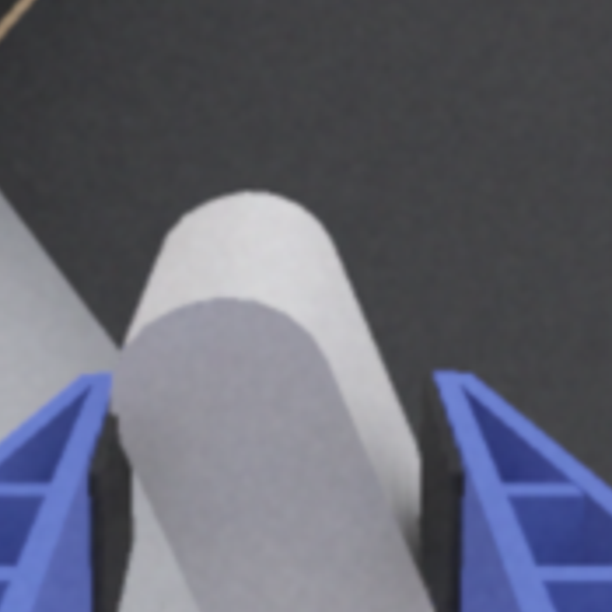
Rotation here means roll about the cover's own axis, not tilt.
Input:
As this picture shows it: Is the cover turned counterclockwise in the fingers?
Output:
Yes
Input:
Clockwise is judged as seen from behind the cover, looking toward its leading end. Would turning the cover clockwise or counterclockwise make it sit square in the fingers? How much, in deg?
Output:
22.2° clockwise
